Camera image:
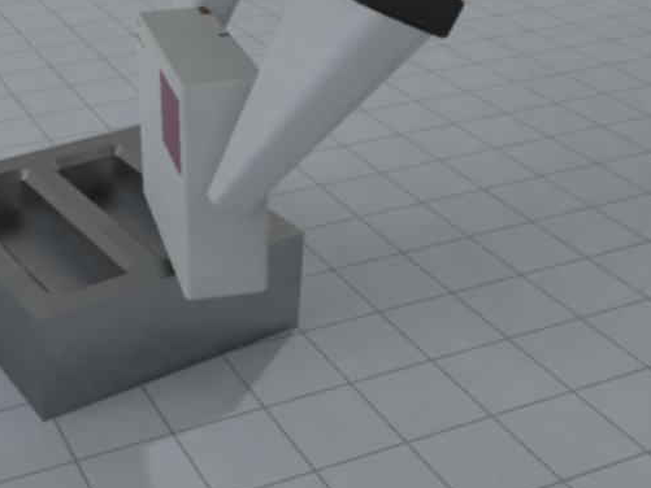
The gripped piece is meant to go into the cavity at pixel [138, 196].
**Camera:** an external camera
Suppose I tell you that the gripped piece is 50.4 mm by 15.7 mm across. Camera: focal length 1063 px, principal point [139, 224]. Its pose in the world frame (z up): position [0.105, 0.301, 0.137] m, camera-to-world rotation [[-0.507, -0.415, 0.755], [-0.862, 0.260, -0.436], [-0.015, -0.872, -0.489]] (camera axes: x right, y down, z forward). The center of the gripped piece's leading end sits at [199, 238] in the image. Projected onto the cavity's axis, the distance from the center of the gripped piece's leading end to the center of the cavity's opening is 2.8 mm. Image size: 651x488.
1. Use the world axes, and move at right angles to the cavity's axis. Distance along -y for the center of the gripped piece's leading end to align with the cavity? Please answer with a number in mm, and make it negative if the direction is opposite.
1.4
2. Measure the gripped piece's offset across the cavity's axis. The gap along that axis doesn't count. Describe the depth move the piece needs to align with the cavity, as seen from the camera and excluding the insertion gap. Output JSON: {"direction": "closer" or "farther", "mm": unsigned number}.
{"direction": "farther", "mm": 24.2}
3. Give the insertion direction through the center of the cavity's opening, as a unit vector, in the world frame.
[0.00, 0.00, -1.00]
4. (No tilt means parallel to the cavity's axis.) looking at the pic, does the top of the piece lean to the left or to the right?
left
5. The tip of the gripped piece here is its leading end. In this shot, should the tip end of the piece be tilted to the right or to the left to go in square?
It should be tilted to the left.
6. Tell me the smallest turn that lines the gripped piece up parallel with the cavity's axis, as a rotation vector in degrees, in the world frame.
[0, -4, 0]
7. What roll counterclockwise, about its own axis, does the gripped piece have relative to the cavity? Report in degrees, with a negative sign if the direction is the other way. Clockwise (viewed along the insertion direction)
-22
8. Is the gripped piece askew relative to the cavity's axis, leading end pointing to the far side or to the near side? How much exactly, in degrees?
near side, 3°
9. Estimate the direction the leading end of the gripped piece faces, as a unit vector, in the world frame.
[-0.06, 0.00, -1.00]
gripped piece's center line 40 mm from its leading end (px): [195, 51]
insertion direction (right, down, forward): [0.02, 0.87, 0.49]
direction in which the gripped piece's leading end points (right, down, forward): [0.05, 0.90, 0.44]
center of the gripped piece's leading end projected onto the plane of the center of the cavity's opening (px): [199, 250]
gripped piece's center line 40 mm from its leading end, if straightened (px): [202, 54]
